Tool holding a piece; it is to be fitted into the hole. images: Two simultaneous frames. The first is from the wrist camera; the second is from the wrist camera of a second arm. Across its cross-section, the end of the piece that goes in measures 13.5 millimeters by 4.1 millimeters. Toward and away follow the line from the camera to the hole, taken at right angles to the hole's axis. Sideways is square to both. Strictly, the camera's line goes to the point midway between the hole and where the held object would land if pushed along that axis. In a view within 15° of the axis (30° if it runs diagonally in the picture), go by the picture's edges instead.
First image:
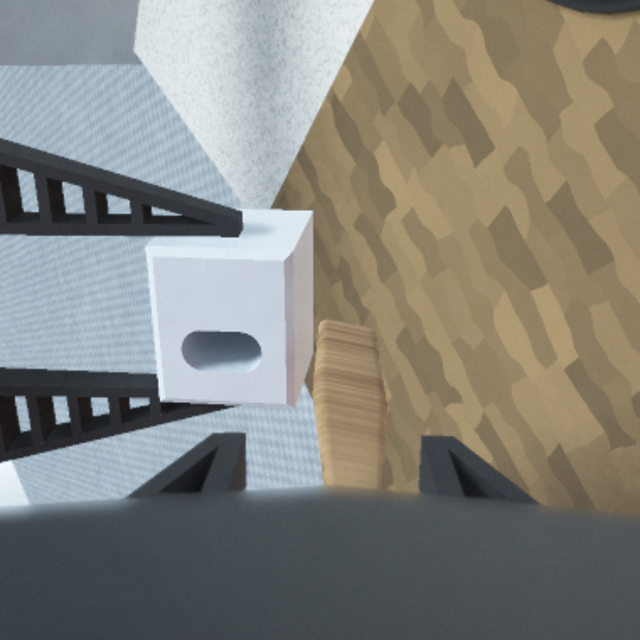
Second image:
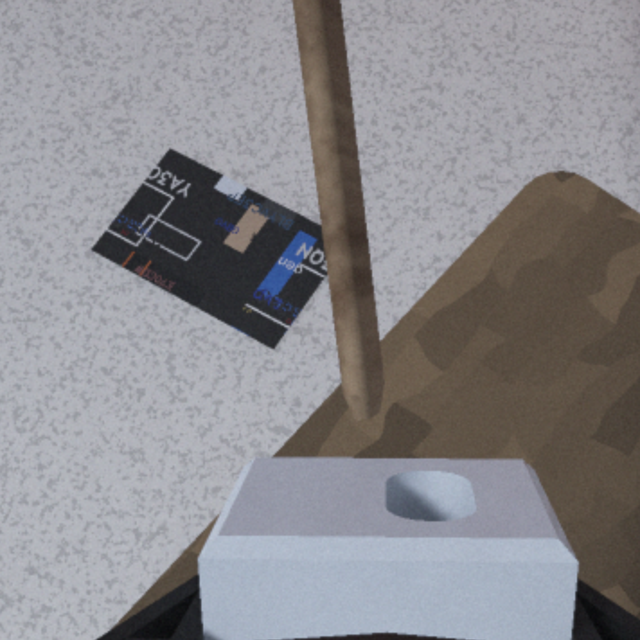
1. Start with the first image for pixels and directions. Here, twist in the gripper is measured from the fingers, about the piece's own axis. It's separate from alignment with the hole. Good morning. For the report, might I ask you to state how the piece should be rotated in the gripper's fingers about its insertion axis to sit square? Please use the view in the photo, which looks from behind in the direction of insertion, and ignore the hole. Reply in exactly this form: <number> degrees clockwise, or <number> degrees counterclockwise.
11 degrees counterclockwise
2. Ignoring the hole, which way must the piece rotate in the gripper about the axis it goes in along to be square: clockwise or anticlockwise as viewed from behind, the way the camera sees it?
anticlockwise
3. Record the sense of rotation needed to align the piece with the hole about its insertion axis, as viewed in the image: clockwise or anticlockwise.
anticlockwise
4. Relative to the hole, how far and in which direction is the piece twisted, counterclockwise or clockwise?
It's twisted 11° clockwise.
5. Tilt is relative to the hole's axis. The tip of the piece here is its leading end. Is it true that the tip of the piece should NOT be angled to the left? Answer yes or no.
yes
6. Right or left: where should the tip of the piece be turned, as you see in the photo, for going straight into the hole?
right
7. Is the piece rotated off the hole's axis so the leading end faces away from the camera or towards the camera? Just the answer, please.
Away
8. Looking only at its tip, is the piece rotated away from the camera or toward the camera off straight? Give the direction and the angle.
Away from the camera, 9°
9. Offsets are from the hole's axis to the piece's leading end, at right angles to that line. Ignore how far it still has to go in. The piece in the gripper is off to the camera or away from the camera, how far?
To the camera, 19.1 mm.
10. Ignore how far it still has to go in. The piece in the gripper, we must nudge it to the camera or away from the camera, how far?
Away from the camera, 19.1 mm.
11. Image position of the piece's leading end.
(347, 328)
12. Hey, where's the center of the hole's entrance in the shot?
(221, 351)
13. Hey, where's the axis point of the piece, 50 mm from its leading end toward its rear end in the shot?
(349, 390)
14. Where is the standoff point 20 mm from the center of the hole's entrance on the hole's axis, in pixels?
(203, 384)
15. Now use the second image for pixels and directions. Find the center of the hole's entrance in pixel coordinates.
(429, 494)
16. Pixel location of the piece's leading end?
(367, 415)
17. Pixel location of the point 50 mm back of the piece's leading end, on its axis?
(321, 36)
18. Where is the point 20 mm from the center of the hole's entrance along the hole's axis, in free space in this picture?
(434, 322)
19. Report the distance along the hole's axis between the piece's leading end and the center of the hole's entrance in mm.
2.3 mm
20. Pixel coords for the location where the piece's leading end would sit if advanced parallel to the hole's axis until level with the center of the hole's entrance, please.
(367, 431)
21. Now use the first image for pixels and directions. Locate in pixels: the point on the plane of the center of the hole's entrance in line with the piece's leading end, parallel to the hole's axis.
(348, 325)
